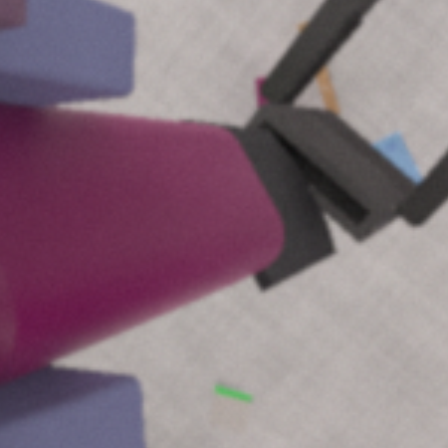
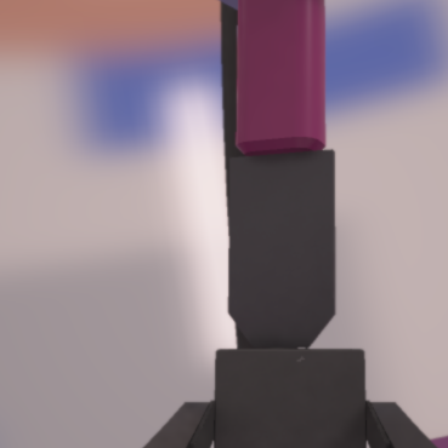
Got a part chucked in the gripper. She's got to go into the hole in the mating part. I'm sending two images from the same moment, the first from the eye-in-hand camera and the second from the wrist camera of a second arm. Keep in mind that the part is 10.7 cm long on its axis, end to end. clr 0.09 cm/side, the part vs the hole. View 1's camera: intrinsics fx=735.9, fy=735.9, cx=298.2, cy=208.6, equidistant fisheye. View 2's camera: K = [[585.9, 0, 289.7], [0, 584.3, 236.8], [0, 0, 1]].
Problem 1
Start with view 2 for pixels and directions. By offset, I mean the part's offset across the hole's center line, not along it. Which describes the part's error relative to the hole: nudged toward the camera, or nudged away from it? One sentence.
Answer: It's nudged away from the camera.

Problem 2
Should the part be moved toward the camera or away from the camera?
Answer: toward the camera

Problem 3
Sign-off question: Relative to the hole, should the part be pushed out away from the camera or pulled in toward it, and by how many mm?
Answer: In toward the camera, 3 mm

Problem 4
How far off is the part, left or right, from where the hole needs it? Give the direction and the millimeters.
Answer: 2 mm left

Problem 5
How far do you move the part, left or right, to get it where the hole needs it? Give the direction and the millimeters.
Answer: 2 mm right

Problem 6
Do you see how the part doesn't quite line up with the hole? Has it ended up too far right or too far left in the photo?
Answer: It's ended up too far left.

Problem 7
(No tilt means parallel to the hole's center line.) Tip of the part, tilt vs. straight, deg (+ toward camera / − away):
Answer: -3°
